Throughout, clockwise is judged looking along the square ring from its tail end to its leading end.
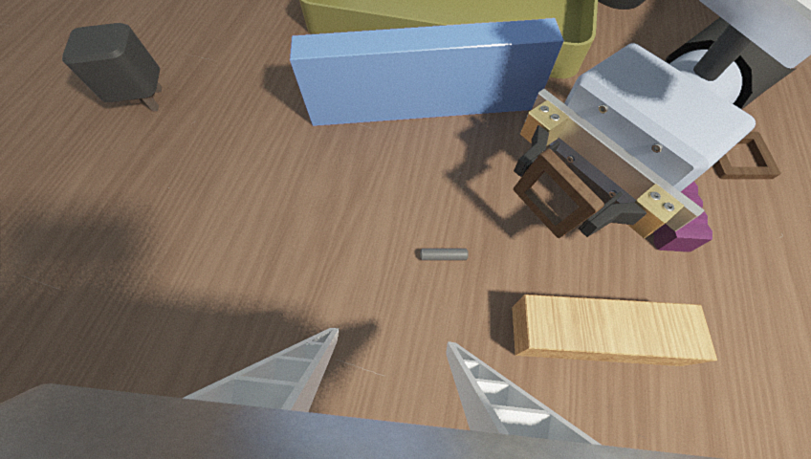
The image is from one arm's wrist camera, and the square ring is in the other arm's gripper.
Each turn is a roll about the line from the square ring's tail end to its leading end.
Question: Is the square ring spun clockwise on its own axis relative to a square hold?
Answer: no
